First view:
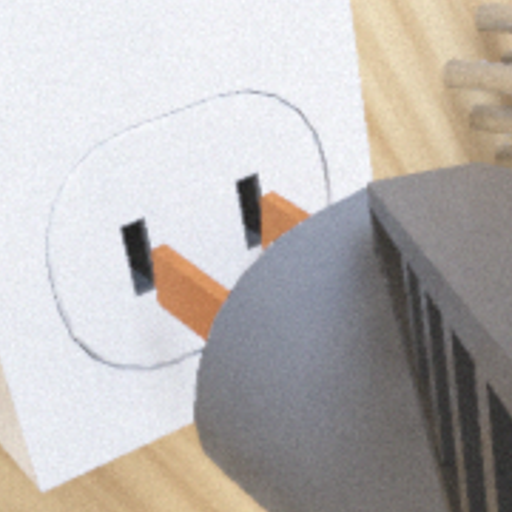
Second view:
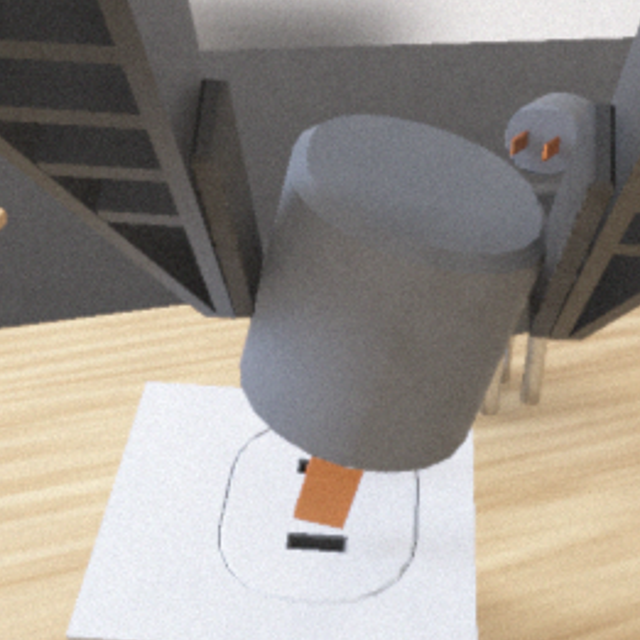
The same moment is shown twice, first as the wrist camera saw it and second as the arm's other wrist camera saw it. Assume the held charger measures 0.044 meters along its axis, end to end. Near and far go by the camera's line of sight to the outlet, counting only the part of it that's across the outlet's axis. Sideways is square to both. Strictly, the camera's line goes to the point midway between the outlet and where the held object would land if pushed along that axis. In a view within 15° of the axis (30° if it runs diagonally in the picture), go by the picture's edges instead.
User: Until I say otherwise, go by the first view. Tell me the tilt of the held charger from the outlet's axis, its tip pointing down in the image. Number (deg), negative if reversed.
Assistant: -4
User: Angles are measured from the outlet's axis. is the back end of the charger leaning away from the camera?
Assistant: yes
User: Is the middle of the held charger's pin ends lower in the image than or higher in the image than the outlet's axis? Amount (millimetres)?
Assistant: 0.1 mm lower
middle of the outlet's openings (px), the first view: x=197, y=234
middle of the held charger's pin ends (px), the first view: x=213, y=244
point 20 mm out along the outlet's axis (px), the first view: x=312, y=300
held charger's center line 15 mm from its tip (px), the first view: x=319, y=320
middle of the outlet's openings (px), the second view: x=321, y=503
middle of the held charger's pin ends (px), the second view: x=321, y=487
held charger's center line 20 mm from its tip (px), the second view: x=363, y=363
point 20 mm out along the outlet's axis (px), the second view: x=322, y=390
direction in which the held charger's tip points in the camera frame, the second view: [-0.27, 0.77, 0.57]
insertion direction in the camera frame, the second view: [-0.04, 0.74, 0.68]
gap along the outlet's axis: 3.4 mm
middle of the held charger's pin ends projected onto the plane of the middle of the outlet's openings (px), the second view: x=321, y=504
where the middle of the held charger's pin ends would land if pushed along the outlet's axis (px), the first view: x=195, y=234
